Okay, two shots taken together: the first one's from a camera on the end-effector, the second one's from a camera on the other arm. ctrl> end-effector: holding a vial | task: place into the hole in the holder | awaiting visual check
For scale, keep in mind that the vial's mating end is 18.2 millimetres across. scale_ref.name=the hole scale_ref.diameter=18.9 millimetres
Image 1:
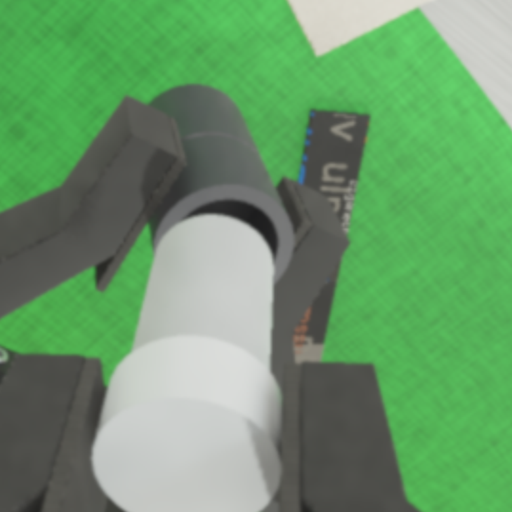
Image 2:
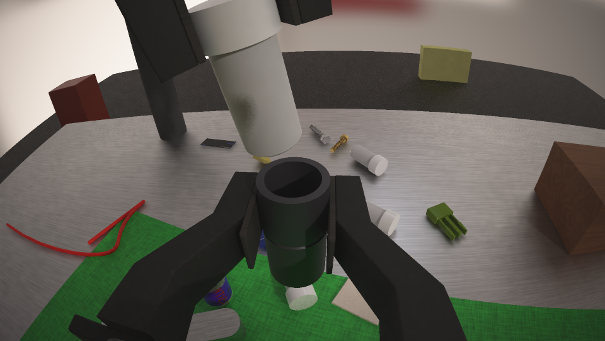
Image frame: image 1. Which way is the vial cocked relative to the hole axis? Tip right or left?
right
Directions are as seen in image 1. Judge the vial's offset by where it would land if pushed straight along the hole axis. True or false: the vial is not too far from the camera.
True
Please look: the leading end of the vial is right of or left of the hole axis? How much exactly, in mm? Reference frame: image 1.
left, 2.3 mm
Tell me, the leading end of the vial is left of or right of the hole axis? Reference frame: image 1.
left
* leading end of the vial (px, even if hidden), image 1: (213, 263)
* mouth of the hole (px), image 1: (224, 248)
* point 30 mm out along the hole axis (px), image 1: (256, 355)
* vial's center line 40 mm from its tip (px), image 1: (189, 443)
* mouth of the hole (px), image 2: (292, 178)
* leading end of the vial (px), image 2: (273, 139)
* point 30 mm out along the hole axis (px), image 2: (289, 90)
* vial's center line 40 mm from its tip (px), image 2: (231, 12)
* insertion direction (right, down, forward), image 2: [0.02, 0.80, 0.60]
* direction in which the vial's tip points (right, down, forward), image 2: [0.21, 0.72, 0.67]
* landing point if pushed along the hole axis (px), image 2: (276, 172)
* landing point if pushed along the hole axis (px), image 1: (202, 223)
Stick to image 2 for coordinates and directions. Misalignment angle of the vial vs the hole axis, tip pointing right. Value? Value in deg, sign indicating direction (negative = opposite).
11
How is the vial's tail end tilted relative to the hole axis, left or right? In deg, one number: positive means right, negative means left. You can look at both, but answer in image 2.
-11
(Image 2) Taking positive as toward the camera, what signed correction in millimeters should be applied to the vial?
+3.4 mm
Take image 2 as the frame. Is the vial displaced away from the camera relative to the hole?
Yes
